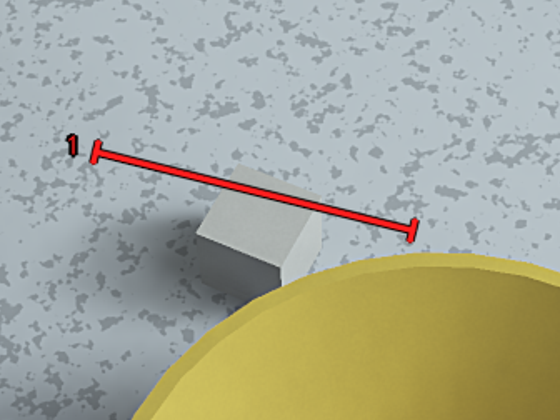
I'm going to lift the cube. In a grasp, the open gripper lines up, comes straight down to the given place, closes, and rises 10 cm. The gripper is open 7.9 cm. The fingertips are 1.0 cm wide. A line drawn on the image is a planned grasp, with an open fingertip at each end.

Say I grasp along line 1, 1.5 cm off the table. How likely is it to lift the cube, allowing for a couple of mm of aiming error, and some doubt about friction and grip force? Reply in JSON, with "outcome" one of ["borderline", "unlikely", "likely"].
{"outcome": "likely"}
